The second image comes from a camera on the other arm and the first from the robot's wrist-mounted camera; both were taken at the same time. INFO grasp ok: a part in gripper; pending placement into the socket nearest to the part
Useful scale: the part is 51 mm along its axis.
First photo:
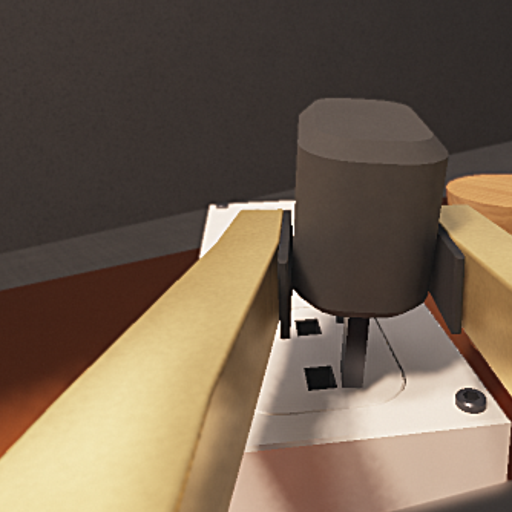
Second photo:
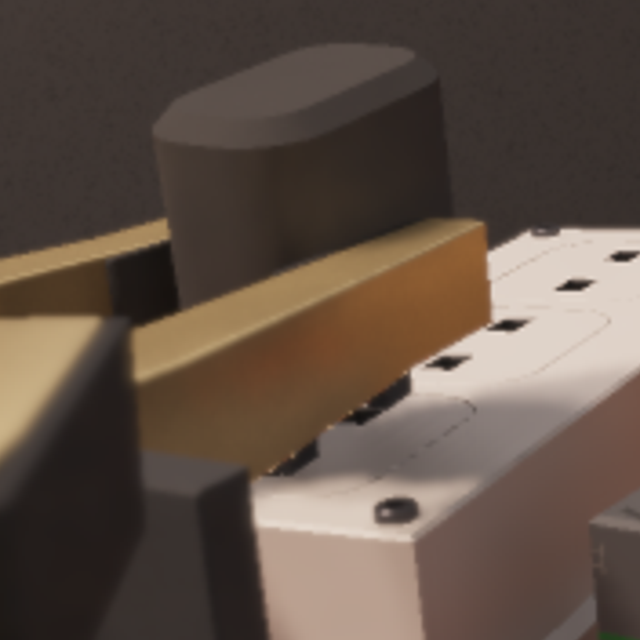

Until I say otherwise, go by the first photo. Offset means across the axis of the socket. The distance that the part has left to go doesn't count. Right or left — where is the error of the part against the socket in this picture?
Right

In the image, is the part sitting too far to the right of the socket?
Yes

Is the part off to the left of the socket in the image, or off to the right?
It's off to the right.

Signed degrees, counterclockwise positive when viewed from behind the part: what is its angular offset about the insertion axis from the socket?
-6

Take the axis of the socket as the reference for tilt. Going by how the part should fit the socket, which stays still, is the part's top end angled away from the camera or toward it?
The top end is angled 6 degrees toward the camera.

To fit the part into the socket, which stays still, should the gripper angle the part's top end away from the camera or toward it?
Angle the top end 6 degrees away from the camera.

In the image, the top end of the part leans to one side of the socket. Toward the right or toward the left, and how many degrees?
Toward the right, 4°

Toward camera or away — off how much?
3.1 mm toward the camera.
